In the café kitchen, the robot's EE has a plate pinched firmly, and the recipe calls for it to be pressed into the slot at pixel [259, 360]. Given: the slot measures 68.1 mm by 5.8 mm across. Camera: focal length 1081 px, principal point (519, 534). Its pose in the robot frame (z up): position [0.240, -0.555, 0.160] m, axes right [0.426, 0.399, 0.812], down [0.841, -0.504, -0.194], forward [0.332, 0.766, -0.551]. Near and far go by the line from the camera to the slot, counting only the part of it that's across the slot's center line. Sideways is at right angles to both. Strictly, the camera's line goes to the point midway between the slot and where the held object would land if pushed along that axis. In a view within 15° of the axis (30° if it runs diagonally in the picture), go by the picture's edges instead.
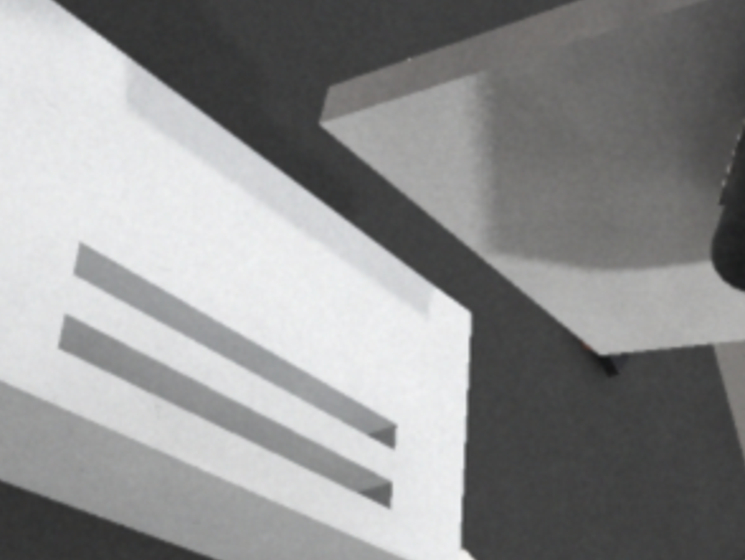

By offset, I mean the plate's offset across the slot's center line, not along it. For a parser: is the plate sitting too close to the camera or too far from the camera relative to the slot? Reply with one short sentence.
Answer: It is too far from the camera.
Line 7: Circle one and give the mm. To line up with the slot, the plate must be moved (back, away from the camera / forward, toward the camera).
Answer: Forward, toward the camera, 9.3 mm
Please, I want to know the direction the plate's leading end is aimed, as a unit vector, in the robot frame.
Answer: [-0.15, 0.16, -0.98]
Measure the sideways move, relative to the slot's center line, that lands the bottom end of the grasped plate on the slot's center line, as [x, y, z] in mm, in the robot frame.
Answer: [2.1, -9.6, 0.0]
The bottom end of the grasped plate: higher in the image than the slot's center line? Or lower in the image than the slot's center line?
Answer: Higher
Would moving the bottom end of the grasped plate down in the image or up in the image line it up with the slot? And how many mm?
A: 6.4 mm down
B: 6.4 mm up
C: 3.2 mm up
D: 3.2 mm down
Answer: D
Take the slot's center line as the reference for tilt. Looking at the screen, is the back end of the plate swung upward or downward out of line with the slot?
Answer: downward
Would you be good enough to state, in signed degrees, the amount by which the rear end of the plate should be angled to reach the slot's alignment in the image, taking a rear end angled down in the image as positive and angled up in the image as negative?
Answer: -9°
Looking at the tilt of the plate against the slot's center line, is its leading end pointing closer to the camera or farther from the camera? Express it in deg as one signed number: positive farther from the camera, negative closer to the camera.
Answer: 8
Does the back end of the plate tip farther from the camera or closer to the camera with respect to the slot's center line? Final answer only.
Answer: Closer
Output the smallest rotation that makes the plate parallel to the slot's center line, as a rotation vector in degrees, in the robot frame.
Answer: [-9, -9, 0]
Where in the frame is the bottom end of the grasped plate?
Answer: (484, 241)
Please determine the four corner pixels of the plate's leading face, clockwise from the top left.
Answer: (328, 87), (605, 326), (599, 355), (317, 124)
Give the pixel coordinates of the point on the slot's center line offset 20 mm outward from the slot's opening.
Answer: (346, 324)
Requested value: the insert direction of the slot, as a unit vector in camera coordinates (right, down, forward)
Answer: [-0.81, 0.19, 0.55]
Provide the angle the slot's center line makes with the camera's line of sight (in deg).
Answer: 47
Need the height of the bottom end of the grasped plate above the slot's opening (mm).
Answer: 43.2
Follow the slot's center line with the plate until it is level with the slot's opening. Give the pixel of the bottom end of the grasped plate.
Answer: (285, 328)
